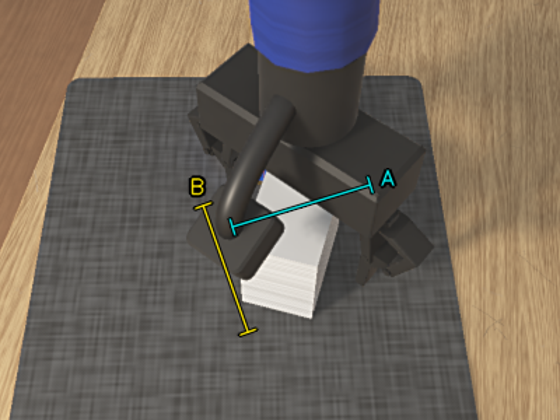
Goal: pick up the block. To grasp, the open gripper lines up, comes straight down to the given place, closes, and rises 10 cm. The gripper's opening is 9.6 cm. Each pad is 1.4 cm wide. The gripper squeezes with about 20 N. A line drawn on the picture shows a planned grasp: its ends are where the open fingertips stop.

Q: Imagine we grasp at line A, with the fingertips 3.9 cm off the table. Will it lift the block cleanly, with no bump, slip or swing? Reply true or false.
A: true
